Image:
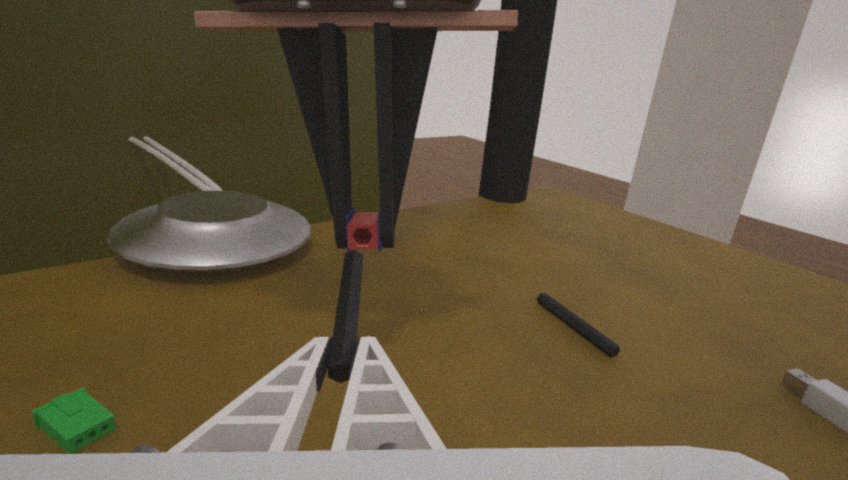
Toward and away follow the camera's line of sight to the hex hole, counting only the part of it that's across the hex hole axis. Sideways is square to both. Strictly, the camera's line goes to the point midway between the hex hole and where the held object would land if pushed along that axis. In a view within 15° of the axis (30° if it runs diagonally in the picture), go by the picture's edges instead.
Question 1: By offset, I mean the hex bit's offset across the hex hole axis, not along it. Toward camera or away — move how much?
1.7 mm toward the camera.
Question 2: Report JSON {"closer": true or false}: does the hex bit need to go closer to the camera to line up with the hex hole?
{"closer": true}
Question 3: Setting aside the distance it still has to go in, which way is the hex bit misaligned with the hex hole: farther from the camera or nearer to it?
Farther
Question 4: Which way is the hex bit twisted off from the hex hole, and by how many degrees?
Counterclockwise, 23°
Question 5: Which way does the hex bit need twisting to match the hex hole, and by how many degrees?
Clockwise, 23°
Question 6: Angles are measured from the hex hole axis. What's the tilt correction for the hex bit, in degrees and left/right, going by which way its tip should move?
8° right
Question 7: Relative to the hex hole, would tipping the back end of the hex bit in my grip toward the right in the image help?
No
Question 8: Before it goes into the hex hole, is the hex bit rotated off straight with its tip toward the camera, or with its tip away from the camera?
It's rotated with its tip toward the camera.
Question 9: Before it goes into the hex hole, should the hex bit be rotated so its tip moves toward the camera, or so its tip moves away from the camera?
It should be rotated so its tip moves away from the camera.
